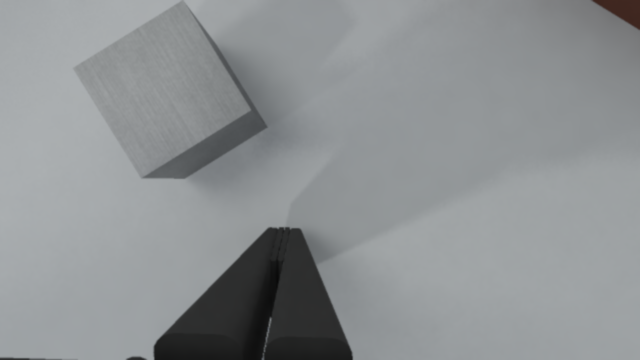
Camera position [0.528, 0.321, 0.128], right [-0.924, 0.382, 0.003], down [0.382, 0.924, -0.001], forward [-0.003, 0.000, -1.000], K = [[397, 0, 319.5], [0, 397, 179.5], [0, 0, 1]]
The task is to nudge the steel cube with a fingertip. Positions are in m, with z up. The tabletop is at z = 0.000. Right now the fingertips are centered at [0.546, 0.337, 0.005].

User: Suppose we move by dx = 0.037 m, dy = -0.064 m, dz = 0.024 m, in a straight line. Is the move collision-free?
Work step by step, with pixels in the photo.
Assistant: Path of the gripper's tip: [284, 252] to [41, 89]
Height above the table: 0.005 m to 0.029 m
After 0.031 m, a finger hits the steel cube at [179, 167].
Answer: No.
